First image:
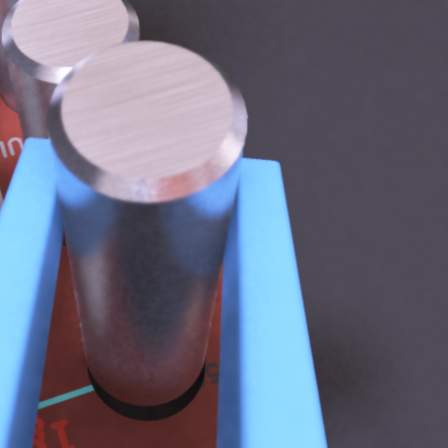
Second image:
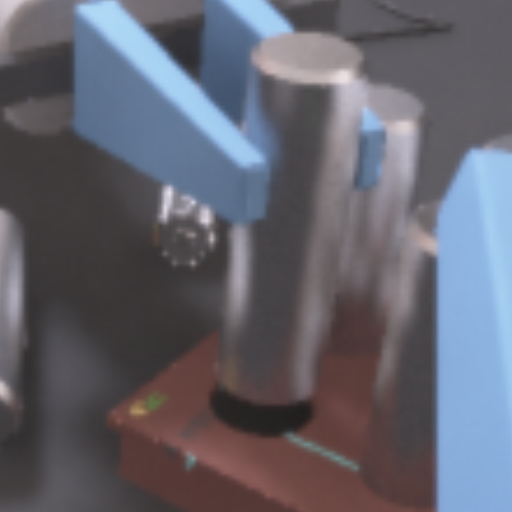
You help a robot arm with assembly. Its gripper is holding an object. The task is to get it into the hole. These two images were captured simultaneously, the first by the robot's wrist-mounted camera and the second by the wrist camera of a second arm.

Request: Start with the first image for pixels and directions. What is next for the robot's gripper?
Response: It's lined up and straight, so guide it straight in.
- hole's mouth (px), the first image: (145, 359)
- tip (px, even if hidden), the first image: (144, 346)
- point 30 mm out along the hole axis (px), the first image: (146, 305)
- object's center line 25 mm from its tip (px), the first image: (145, 299)
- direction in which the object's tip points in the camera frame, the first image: [0.05, 0.60, 0.80]
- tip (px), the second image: (267, 378)
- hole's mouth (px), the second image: (262, 403)
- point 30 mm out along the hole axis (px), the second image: (277, 301)
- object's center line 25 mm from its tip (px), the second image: (280, 292)
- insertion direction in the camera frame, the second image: [-0.02, 0.92, 0.39]
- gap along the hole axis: 7 mm
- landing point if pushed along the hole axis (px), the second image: (263, 402)
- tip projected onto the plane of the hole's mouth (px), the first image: (144, 358)

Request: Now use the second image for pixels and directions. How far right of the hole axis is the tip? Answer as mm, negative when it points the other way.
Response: 0
